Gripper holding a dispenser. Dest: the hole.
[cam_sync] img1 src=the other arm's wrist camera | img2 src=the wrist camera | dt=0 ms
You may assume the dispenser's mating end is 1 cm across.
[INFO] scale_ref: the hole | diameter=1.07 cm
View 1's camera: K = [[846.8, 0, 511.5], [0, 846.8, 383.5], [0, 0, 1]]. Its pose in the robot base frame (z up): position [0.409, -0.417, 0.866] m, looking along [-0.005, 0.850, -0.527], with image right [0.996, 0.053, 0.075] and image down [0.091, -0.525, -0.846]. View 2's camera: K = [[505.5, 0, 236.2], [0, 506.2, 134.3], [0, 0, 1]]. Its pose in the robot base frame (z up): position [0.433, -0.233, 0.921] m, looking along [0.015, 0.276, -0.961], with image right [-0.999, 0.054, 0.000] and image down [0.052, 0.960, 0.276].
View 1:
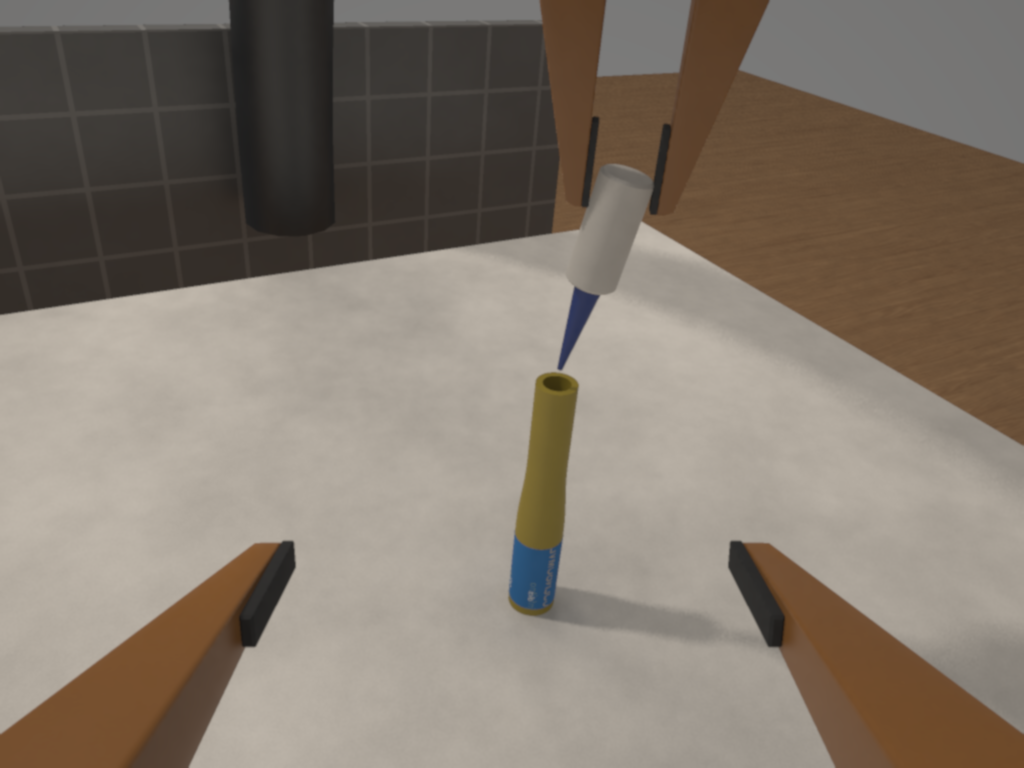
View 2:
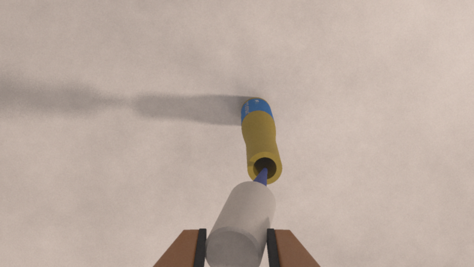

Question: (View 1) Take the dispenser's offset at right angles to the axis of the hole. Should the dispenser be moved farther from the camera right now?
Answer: Yes

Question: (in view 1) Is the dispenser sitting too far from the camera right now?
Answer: No

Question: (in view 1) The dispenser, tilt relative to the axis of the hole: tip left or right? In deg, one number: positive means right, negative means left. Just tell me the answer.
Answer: -10.8

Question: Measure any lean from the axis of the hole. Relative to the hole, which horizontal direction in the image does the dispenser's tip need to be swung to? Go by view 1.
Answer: Right
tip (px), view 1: (559,369)
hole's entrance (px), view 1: (557,383)
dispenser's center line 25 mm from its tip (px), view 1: (580,308)
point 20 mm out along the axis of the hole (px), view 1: (563,335)
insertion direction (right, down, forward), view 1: [-0.07, 0.85, 0.53]
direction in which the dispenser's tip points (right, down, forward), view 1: [-0.26, 0.81, 0.52]
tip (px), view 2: (265,170)
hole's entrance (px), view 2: (264,168)
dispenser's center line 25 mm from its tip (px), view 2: (256,192)
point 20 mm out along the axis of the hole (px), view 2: (267,184)
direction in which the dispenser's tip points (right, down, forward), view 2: [0.19, -0.28, 0.94]
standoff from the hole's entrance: 7 mm
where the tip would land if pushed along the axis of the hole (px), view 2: (264,164)
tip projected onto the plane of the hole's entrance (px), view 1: (557,386)
